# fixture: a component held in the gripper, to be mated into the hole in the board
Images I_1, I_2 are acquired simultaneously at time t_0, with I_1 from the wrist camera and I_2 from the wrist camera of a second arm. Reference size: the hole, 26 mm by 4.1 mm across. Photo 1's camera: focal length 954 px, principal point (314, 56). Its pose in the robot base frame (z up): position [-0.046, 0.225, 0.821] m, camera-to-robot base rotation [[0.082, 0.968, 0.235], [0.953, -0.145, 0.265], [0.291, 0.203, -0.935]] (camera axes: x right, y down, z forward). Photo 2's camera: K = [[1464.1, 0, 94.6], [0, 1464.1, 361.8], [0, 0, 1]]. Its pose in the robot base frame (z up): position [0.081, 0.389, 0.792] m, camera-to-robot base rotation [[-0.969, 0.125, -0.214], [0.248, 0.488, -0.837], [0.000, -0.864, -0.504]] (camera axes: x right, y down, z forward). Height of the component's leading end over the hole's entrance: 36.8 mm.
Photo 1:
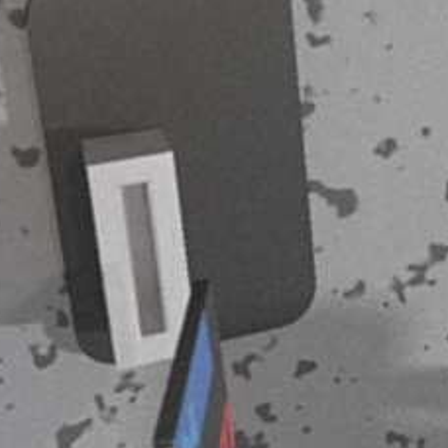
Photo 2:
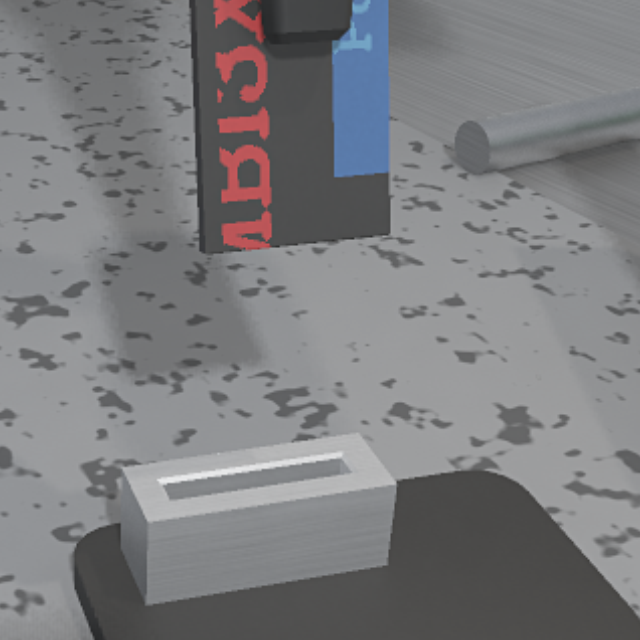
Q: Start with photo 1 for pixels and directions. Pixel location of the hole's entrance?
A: (144, 262)

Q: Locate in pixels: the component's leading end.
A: (215, 367)

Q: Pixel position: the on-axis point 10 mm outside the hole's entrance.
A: (152, 289)

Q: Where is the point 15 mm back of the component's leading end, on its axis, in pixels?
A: (202, 442)

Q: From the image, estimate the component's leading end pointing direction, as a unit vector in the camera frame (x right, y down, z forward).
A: [-0.01, -0.22, 0.97]

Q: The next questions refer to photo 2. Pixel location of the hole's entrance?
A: (258, 475)

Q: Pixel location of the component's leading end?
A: (295, 243)

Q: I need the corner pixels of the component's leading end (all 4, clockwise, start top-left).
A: (199, 252), (382, 233), (390, 235), (205, 255)

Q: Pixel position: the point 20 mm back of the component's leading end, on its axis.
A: (291, 76)

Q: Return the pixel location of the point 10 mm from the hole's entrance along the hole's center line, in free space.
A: (262, 413)

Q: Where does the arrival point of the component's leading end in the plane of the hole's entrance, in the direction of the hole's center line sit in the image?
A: (276, 492)

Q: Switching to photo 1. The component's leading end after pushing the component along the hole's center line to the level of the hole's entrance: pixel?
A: (171, 251)

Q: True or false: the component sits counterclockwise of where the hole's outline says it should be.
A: True.

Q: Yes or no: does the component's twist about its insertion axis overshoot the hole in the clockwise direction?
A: No

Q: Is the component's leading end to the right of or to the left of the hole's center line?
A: right

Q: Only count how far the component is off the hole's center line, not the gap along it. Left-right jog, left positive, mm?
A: 5 mm

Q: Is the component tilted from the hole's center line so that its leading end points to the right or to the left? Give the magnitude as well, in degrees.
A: right, 16°

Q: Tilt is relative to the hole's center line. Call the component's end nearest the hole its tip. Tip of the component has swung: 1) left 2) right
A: 2

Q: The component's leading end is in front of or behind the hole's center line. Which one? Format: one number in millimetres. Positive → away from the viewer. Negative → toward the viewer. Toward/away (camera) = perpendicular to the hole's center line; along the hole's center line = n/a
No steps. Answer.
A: 0

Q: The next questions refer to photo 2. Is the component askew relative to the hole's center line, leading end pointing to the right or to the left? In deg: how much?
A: right, 6°

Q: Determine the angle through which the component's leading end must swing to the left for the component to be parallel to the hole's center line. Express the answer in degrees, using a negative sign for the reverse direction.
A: 6

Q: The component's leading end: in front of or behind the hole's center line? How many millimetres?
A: in front, 4 mm
